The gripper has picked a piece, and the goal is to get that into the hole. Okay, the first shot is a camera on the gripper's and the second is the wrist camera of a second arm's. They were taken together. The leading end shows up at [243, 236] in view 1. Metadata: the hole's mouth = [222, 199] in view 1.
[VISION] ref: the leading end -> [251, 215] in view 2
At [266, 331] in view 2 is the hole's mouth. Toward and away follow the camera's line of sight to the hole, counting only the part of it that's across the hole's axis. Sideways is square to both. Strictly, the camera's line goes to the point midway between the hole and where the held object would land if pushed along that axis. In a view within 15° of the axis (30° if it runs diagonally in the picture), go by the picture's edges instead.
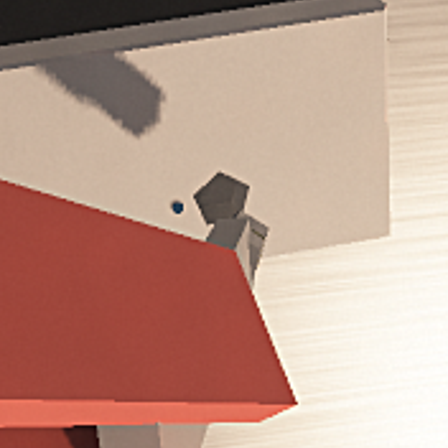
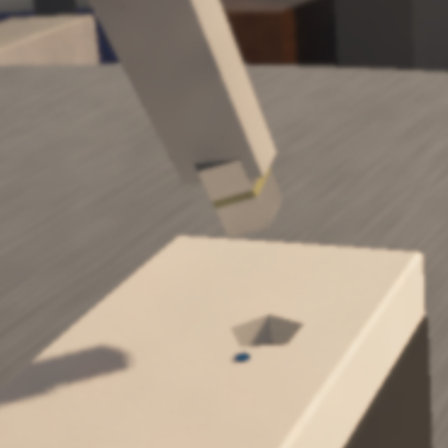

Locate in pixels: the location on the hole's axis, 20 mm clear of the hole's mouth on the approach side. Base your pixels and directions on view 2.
[251, 186]
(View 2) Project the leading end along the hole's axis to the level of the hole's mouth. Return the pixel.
[263, 330]
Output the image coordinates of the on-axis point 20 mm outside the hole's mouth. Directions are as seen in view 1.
[248, 249]
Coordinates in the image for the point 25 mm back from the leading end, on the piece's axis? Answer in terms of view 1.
[217, 293]
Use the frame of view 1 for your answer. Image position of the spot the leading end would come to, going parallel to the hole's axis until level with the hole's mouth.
[222, 196]
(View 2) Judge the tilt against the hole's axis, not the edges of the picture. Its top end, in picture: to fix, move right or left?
right
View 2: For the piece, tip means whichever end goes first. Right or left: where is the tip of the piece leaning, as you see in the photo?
right
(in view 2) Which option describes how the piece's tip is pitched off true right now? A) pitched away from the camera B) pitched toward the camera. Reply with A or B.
A
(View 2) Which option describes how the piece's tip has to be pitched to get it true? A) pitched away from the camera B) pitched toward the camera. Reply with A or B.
B
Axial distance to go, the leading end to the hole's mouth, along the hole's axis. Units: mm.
16.1 mm
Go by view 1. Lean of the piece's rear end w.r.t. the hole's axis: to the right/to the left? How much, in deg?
16° left
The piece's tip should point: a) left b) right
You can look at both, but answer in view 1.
a
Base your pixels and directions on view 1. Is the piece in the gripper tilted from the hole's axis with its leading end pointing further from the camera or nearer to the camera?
Further
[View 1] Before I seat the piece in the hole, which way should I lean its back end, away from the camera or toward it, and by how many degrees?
Away from the camera, by 15 degrees.
